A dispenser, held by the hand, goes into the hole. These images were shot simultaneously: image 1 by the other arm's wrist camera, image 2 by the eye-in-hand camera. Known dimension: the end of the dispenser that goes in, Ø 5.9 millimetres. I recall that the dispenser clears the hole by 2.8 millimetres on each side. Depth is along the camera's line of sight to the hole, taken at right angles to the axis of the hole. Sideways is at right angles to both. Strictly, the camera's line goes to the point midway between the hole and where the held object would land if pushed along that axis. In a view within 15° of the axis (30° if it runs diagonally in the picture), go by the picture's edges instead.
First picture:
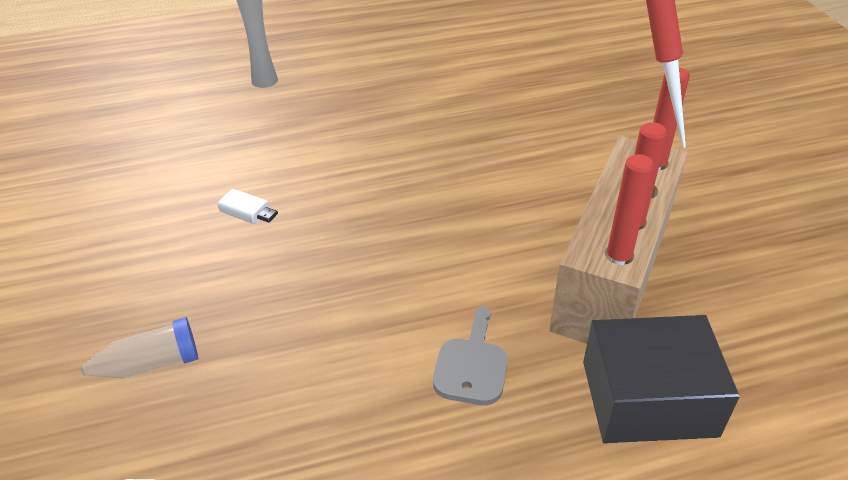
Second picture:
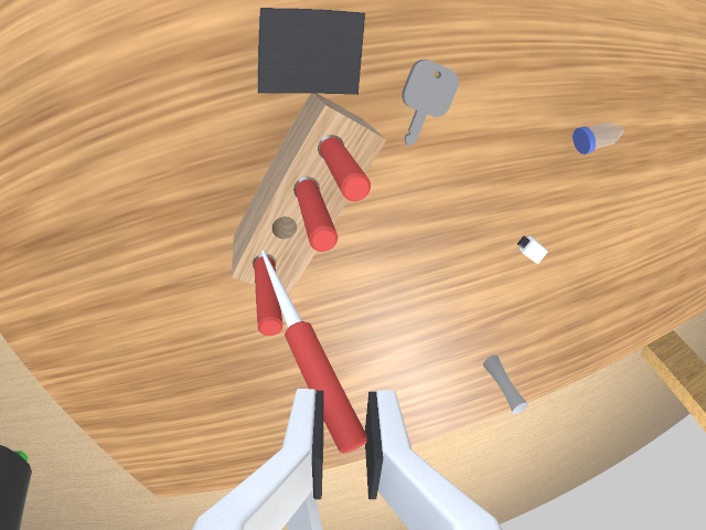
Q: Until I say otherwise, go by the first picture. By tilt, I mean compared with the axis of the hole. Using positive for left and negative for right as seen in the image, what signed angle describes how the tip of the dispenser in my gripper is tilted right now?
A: -21°
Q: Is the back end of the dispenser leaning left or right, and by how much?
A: Left, 21°
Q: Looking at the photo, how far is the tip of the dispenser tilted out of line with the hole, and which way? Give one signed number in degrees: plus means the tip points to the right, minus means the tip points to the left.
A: 21°
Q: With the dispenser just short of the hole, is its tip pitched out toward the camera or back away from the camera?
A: Out toward the camera
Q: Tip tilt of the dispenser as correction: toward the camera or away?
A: As correction, the tip should be tilted 11° away from the camera.
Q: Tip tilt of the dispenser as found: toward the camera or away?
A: As found, the tip is tilted 11° toward the camera.
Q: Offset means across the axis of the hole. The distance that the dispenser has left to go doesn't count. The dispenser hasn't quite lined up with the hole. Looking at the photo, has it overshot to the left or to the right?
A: It has overshot to the right.
